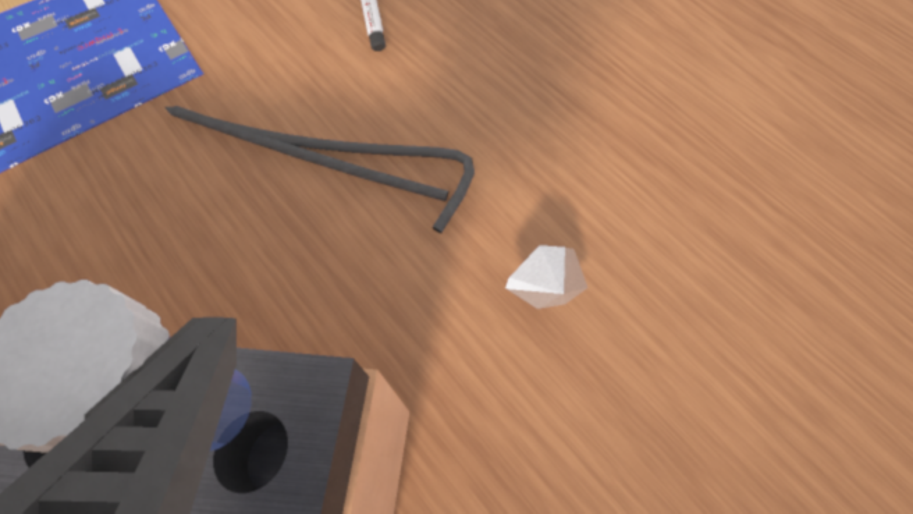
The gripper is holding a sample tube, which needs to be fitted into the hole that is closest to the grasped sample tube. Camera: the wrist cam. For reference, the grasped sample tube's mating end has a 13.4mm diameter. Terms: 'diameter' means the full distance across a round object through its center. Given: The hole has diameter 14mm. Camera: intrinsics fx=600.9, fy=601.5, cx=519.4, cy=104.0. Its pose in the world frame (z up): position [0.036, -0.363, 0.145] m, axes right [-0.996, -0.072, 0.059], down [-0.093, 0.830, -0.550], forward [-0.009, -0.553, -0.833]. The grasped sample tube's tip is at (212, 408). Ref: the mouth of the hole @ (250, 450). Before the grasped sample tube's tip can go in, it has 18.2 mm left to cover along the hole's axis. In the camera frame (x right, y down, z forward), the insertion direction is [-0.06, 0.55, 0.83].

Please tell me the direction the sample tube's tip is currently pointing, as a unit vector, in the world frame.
[0.01, -0.02, -1.00]
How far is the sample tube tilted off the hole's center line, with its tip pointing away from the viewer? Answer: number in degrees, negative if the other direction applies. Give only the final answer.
1
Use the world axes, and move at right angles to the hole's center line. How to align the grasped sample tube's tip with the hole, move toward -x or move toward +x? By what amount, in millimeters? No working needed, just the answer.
-x, 2.6 mm
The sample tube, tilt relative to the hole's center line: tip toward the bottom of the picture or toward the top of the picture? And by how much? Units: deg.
Up, 1 degree
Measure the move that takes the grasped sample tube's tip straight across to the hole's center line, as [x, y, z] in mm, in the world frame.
[-2.6, 5.1, 0.0]
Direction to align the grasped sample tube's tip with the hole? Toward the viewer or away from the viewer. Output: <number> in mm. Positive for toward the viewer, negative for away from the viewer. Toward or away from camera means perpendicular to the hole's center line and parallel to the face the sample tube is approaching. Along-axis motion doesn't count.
3.3
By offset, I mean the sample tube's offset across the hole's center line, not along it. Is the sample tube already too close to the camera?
No
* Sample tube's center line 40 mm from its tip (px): (90, 370)
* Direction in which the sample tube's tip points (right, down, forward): [-0.07, 0.54, 0.84]
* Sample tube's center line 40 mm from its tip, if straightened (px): (88, 364)
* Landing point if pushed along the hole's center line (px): (246, 420)
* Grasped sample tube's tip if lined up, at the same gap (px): (217, 443)
